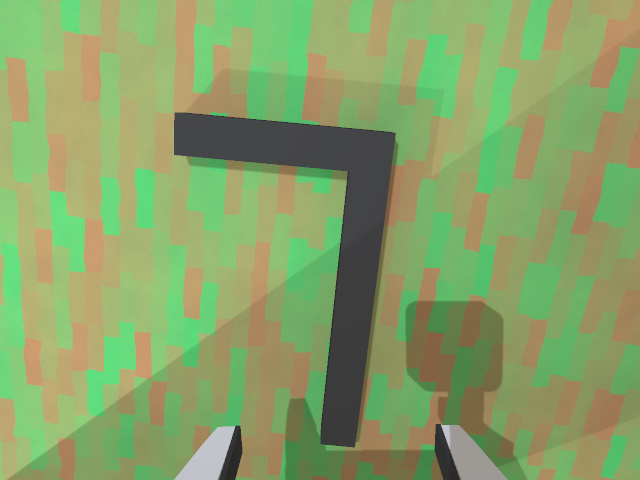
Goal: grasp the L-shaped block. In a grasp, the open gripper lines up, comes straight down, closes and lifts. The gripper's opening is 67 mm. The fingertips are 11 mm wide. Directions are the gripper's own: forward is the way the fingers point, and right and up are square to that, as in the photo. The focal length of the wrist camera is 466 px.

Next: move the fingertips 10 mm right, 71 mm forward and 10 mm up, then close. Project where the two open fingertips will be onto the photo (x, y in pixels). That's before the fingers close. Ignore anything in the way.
(287, 323) and (424, 321)

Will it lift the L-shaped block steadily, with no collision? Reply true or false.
false
